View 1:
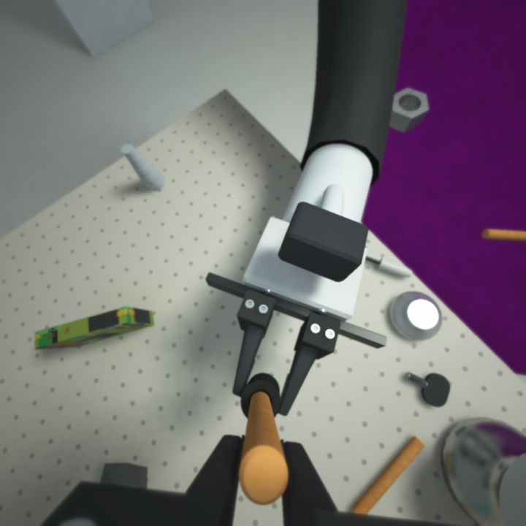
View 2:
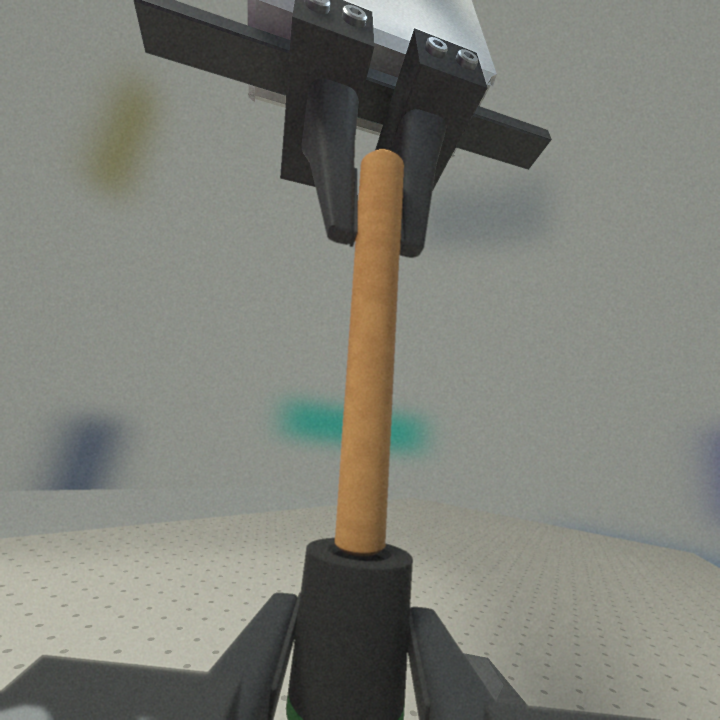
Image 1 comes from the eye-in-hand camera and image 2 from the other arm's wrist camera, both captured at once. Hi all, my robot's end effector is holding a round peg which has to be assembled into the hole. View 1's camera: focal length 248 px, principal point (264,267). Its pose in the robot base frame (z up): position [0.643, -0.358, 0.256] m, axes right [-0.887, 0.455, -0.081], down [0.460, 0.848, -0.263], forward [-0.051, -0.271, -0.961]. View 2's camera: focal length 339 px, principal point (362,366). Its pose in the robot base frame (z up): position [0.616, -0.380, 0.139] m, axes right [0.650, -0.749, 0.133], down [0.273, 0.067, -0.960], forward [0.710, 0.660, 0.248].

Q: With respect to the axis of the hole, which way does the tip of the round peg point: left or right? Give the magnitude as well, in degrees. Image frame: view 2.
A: 2° right
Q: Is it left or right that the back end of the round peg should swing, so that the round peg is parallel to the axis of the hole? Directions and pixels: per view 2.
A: right
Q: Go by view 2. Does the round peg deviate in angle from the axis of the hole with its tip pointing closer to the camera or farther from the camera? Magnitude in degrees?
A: 6° farther
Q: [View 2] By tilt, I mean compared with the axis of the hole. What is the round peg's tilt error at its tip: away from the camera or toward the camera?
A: The tip is off by 6° away from the camera.
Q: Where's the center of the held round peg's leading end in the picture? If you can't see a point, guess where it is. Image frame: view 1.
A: (260,402)
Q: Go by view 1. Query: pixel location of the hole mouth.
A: (260,401)
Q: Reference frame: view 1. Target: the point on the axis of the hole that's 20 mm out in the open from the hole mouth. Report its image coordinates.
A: (257,415)
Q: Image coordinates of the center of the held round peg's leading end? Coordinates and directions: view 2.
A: (359,547)
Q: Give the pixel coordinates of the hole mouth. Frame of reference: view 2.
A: (359,551)
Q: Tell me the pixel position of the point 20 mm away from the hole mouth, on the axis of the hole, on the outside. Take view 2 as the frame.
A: (369,441)
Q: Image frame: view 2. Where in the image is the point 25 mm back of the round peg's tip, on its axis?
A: (367,412)
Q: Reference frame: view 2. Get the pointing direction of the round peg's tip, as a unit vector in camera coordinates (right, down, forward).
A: [-0.06, 0.99, -0.14]
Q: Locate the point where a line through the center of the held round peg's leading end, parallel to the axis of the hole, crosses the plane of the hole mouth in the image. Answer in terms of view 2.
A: (359,551)
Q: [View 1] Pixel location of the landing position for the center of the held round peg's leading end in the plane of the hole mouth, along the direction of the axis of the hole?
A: (260,401)
